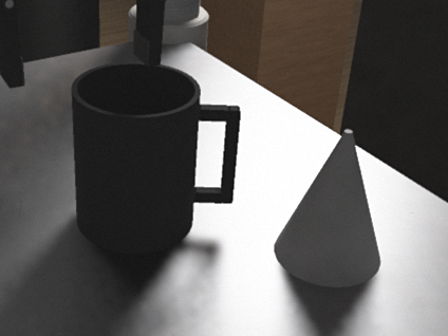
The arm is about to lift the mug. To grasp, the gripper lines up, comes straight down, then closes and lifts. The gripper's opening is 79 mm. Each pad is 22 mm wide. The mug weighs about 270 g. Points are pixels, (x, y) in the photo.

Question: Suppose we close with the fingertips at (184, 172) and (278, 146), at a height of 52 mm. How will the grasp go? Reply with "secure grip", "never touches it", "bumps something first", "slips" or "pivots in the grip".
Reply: bumps something first
